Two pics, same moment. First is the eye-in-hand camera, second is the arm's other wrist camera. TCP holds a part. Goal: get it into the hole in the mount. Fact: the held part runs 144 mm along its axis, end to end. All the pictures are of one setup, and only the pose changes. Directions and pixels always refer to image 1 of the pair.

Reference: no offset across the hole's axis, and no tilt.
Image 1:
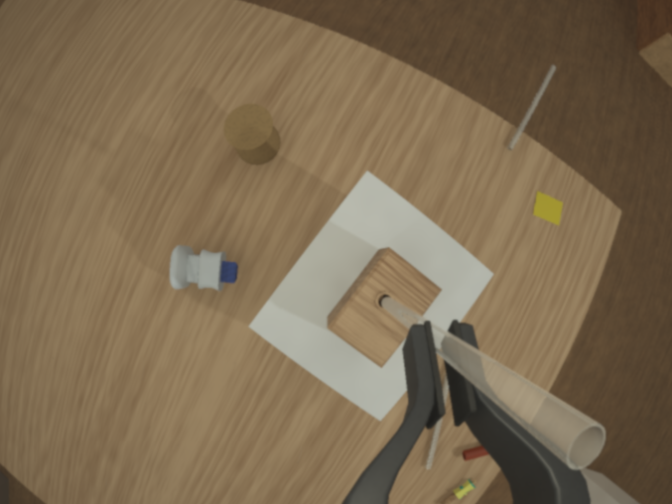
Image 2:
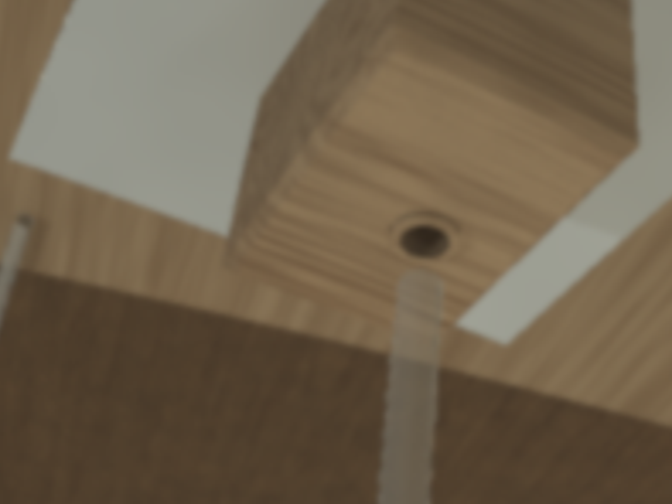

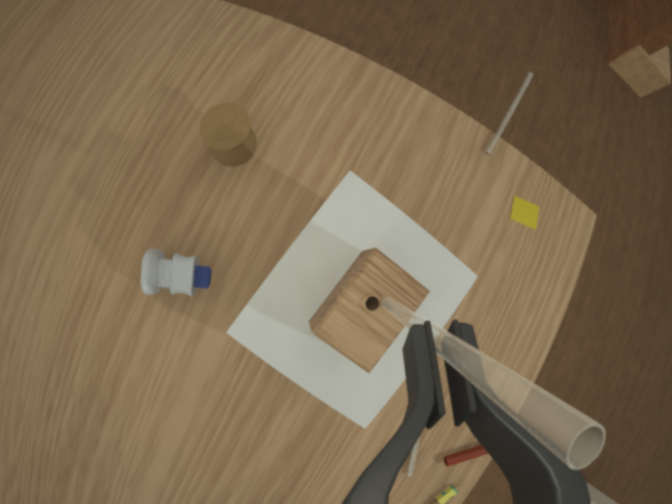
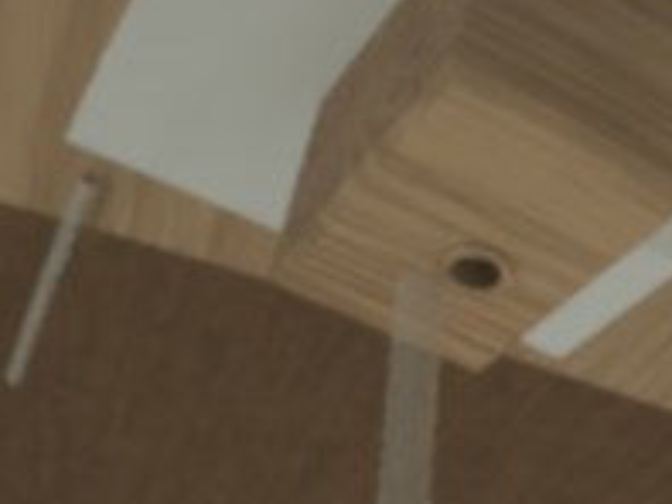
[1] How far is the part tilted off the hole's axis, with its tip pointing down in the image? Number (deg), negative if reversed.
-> -1
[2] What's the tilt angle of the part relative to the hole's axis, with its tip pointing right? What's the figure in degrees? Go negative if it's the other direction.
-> +5
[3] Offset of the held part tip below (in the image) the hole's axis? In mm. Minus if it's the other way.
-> -0.3
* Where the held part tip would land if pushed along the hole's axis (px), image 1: (386, 302)
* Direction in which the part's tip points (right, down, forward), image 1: [0.00, -0.03, 1.00]

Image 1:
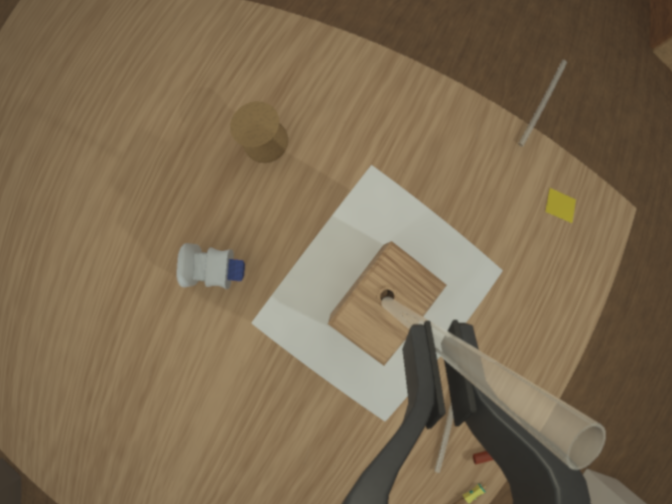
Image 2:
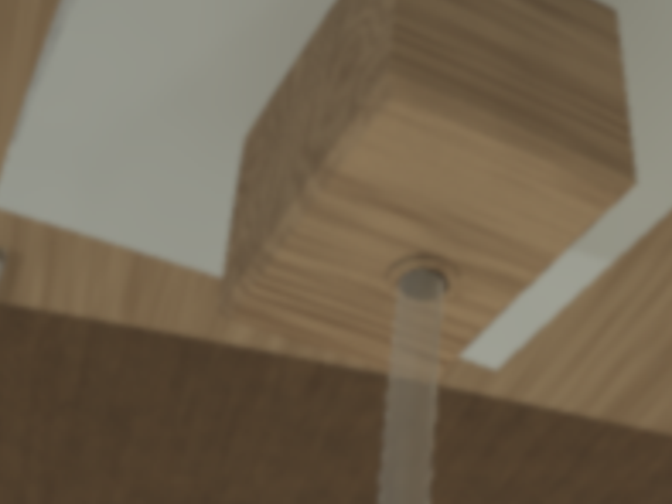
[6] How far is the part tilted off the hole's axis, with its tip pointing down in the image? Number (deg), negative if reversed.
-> 0
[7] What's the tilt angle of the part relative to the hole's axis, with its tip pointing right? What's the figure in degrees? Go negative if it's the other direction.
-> -3
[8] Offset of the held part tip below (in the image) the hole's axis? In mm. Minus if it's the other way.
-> +3.0
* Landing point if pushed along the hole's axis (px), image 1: (387, 302)
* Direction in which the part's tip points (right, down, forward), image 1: [0.00, -0.03, 1.00]

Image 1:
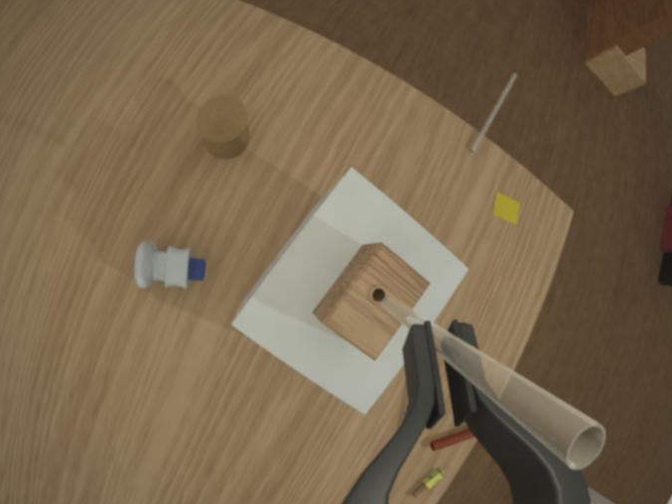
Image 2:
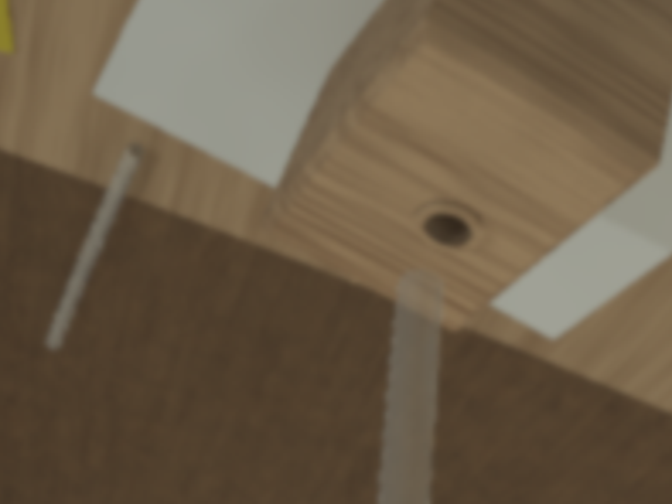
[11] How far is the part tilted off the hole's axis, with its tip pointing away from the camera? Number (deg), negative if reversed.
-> +10
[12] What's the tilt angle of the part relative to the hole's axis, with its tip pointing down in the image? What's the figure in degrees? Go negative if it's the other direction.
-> -3
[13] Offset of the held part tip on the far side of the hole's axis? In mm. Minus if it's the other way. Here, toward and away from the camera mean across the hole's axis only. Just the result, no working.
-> +1.3
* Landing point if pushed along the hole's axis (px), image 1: (379, 300)
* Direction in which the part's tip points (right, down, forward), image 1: [0.00, -0.03, 1.00]
